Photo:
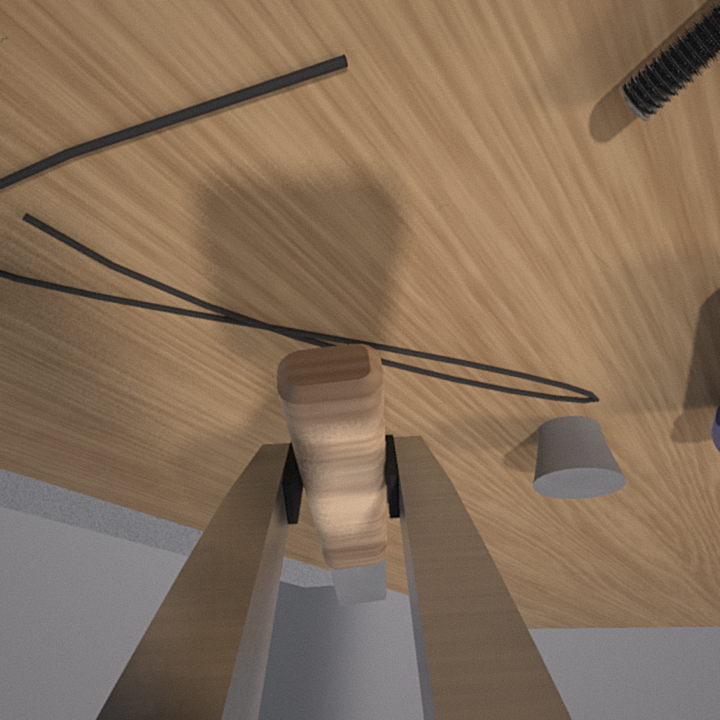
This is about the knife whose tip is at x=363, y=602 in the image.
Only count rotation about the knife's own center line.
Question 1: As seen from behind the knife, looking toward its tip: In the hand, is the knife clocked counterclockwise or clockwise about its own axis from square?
counterclockwise
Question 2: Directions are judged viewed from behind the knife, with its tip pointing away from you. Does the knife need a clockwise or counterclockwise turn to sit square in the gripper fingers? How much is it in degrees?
4.5 deg clockwise
